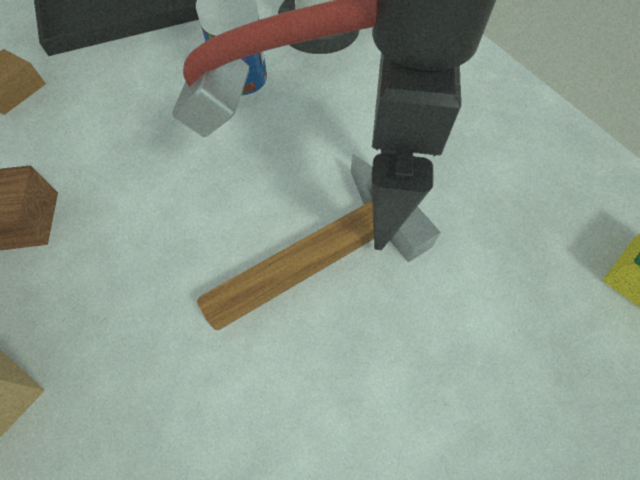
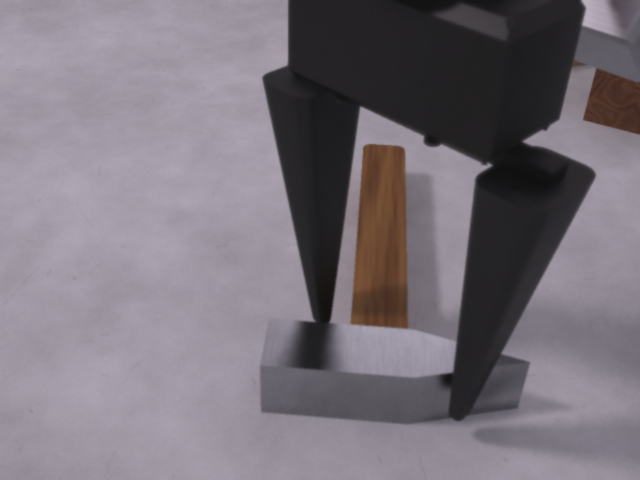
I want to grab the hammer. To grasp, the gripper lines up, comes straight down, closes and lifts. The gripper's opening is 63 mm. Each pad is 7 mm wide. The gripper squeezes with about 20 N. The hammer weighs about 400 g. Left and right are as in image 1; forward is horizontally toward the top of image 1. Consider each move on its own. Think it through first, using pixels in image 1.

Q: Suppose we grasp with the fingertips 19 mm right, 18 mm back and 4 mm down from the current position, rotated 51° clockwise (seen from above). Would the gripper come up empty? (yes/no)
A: Open fingertips: (372, 250) and (436, 214)
Their height above the table: 7 mm
Way in: clear.
The fingers overlap it by 18 mm from their tips.
Width at the pads: 24 mm
Once gripped, the pads press on it head-on.
Weight: about 400 g
Center of mass: (384, 215), 20 mm horizontally from the middle of where it's gripped
The pads can hold that.
Answer: no

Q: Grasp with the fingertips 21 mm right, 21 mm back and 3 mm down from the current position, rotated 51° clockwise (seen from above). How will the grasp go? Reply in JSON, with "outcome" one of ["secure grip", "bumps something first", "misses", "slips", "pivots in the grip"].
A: Open fingertips: (376, 252) and (440, 216)
Their height above the table: 8 mm
Way in: clear.
The fingers overlap it by 17 mm from their tips.
Width at the pads: 24 mm
Once gripped, the pads press on it head-on.
Weight: about 400 g
Center of mass: (384, 215), 24 mm horizontally from the middle of where it's gripped
The pads can hold that.
Answer: {"outcome": "secure grip"}
